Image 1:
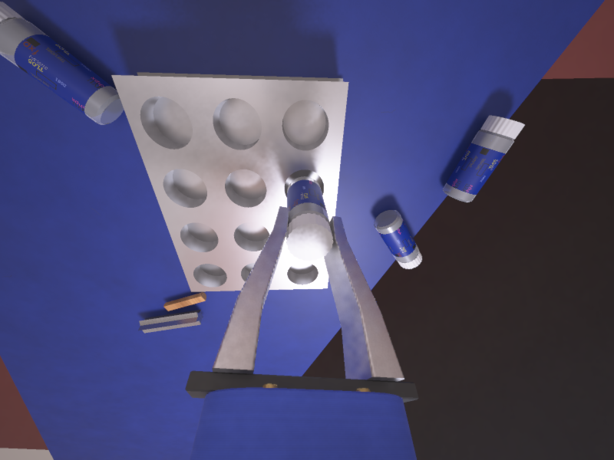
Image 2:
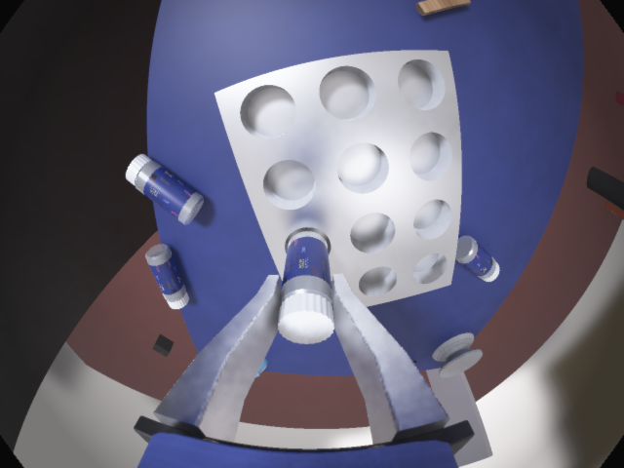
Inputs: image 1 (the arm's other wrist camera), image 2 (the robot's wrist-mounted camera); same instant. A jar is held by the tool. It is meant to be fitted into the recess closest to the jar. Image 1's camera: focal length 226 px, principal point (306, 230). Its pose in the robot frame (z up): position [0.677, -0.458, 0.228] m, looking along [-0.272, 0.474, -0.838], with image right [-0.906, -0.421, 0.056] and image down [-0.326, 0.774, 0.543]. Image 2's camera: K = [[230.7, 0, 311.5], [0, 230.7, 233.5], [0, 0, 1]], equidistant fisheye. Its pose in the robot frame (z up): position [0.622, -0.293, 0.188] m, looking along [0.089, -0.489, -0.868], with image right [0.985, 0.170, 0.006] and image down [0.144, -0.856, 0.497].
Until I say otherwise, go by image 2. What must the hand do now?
It's lined up and straight, so push it straight in.
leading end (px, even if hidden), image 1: (304, 191)
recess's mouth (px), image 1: (304, 189)
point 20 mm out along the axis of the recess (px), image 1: (305, 199)
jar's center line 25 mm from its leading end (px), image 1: (305, 204)
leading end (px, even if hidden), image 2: (307, 247)
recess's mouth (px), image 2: (307, 247)
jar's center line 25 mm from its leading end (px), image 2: (307, 267)
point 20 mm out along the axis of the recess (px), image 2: (307, 263)
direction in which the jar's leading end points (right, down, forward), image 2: [0.00, -0.49, 0.87]
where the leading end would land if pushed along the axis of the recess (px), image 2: (307, 245)
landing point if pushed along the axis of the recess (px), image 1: (304, 191)
